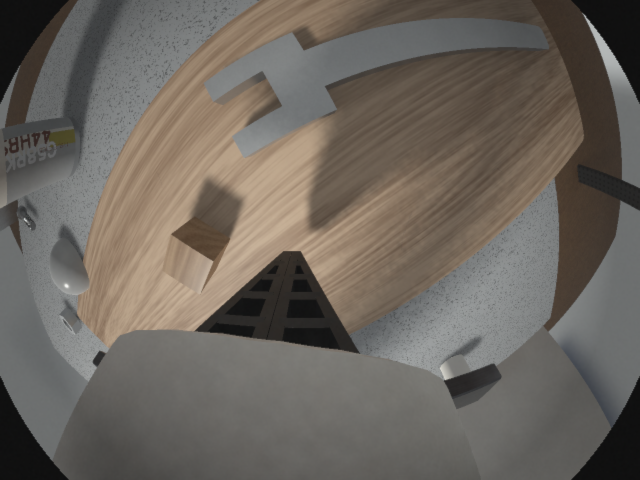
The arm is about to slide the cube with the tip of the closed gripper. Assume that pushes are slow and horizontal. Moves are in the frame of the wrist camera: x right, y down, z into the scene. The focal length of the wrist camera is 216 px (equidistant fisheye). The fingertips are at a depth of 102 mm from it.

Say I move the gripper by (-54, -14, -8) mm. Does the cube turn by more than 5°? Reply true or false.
true
